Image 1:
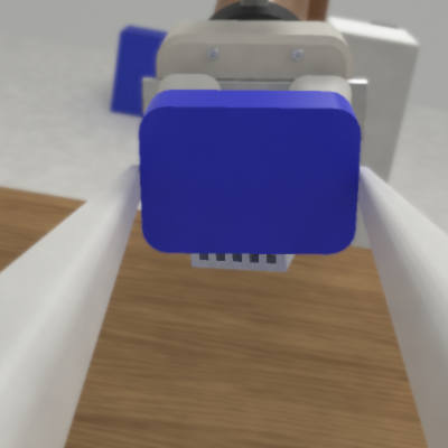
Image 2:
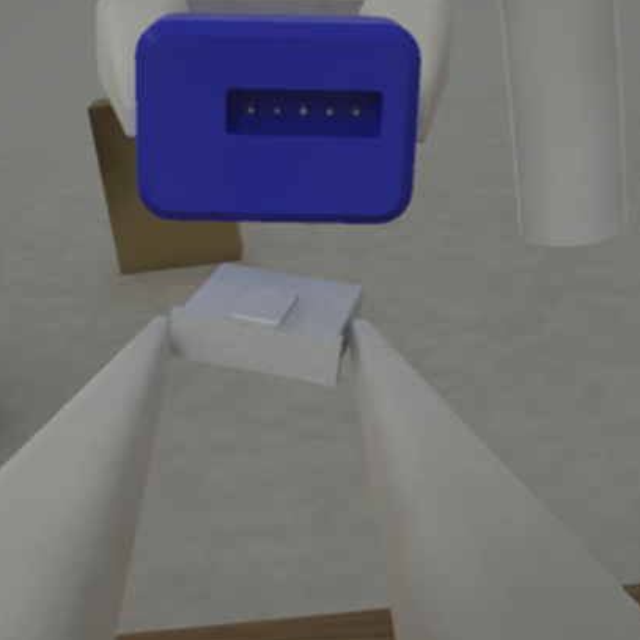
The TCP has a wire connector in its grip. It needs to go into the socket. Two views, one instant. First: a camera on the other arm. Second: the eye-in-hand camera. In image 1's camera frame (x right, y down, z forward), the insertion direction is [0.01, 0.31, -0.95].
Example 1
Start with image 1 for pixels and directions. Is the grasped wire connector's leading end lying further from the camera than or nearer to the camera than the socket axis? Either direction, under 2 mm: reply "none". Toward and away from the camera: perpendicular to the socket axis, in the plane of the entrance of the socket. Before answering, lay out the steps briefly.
Leading end at (237, 257), socket at (230, 147)
Gap along the axis ≈ 3.2 mm
Pushed straight in, it lands at (236, 263)
Its miss has a component of 115.6 px further from the camera
Scale that way ≈ 4.01 px/mm
Offset = 115.6 / 4.01 = 28.8 mm
Answer: further

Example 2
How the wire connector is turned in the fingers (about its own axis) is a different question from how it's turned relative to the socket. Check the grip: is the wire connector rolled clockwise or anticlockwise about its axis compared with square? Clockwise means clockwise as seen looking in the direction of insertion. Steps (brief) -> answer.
Across its leading end, its midline runs from (189, 254) to (286, 259)
Square in the fingers, that would run from (189, 251) to (286, 262)
So it's rolled about 4° clockwise
Answer: clockwise

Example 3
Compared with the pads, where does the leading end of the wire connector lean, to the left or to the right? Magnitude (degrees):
Can't tell exactly from this view: probably between 20 degrees left and 13 degrees right. I'd look again from closer, or from another side.

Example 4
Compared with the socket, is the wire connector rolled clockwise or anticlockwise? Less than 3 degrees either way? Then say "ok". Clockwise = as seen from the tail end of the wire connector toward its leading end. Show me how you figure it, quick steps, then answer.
Across its leading end, its midline runs from (189, 254) to (286, 259)
Matched to the socket, that would run from (189, 251) to (286, 263)
So it's rolled about 4° clockwise
Answer: clockwise

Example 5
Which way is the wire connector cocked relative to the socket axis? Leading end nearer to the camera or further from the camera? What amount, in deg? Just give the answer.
nearer, 2 degrees
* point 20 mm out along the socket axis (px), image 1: (233, 121)
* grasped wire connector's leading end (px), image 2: (290, 292)
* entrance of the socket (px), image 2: (303, 113)
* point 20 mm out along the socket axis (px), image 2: (307, 136)
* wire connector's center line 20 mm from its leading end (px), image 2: (258, 339)
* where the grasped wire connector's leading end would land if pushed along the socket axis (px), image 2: (289, 286)

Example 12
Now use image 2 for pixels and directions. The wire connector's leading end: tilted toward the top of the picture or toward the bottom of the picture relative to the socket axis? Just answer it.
up

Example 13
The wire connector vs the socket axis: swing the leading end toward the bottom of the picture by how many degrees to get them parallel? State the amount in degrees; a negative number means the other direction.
+3

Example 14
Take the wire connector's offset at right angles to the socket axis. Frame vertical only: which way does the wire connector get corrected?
Toward the top

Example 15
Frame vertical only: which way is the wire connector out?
Toward the bottom
